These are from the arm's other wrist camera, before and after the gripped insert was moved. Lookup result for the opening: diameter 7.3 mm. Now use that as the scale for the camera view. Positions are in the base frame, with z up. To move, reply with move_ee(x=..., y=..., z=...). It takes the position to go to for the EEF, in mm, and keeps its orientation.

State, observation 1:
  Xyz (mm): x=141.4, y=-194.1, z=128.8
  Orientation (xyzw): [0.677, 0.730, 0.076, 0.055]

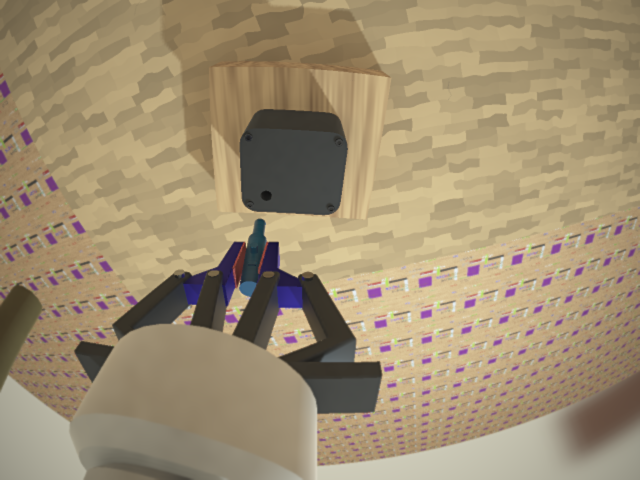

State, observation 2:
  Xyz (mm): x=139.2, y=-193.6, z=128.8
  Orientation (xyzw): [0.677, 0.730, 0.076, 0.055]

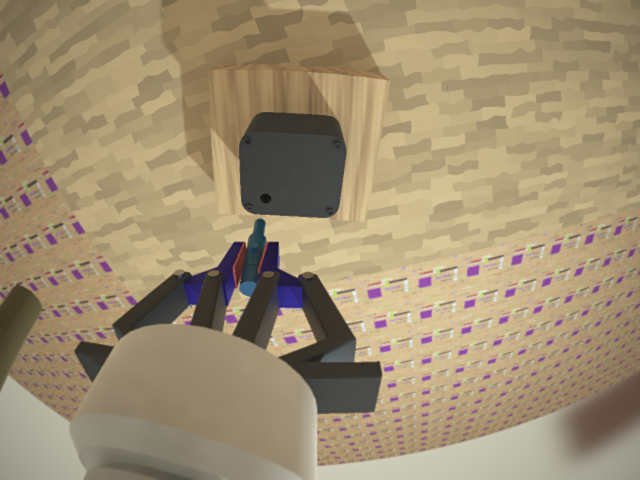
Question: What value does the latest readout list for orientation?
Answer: [0.677, 0.730, 0.076, 0.055]
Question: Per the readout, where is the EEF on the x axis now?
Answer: 139.2 mm
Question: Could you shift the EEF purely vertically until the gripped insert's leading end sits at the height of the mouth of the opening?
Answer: move_ee(x=139.2, y=-193.6, z=100.0)
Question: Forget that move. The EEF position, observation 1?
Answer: x=141.4, y=-194.1, z=128.8
